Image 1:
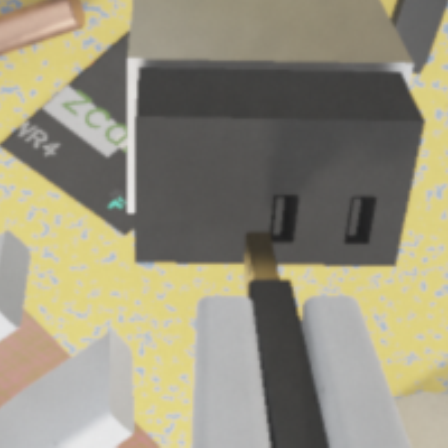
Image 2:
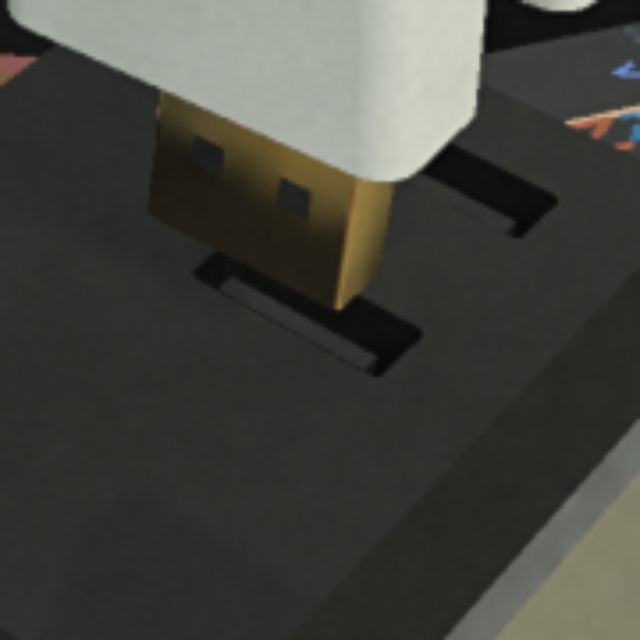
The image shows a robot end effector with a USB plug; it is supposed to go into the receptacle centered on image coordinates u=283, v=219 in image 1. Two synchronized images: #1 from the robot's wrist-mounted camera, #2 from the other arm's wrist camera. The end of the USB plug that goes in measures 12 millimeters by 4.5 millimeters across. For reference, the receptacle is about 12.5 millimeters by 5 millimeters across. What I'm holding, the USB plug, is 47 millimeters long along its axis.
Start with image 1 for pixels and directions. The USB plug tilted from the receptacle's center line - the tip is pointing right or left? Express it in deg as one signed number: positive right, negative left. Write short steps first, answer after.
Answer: Tip at (256, 255)
30 mm back along its center line: (286, 418)
If it were straight, that would be at (278, 420)
The difference has a component of 8.5 px right
At about 6.71 px/mm, that's 8.5 / 6.71 = 1.3 mm
Its rear end leans asin(1.3 / 30) = 2° that way, so its tip points left
Answer: -2
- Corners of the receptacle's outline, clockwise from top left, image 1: (273, 194), (299, 195), (293, 243), (268, 242)
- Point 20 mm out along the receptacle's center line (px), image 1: (300, 309)
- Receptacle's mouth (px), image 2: (306, 303)
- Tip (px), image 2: (262, 244)
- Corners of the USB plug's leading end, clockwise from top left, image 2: (144, 216), (191, 177), (382, 273), (337, 315)
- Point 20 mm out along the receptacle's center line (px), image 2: (346, 10)
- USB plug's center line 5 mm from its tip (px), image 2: (272, 167)
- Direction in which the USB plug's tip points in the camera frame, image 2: [-0.07, 0.89, 0.44]
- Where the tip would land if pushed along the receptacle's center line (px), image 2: (246, 365)
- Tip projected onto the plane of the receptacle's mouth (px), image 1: (251, 220)
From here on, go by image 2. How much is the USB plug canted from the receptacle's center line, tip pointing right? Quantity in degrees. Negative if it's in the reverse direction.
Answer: 0
